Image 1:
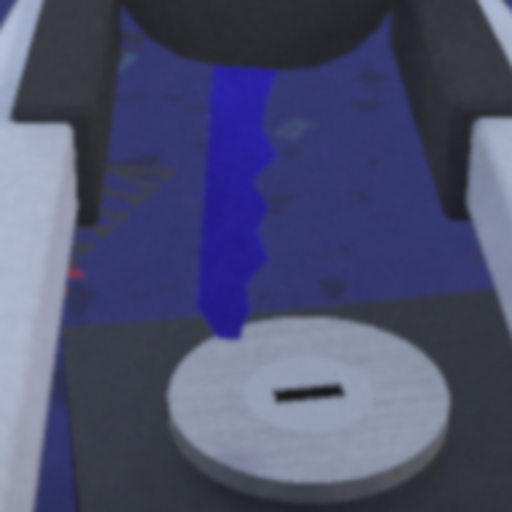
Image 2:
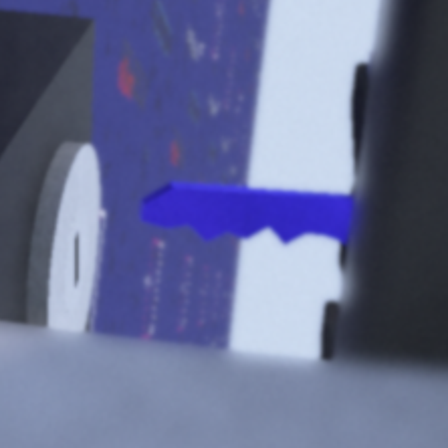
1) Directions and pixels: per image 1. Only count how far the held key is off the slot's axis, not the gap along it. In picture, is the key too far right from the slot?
No
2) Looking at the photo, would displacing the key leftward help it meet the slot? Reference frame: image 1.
No
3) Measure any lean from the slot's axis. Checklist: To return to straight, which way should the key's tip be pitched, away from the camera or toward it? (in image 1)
The tip should be pitched 20.6° away from the camera.
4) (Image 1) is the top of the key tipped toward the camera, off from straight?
no
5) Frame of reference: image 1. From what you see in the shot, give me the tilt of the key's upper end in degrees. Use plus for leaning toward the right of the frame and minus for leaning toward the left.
3.4°
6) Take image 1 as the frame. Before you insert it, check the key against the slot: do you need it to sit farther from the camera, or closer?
Farther
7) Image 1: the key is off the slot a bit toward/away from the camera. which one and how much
toward, 1.6 mm
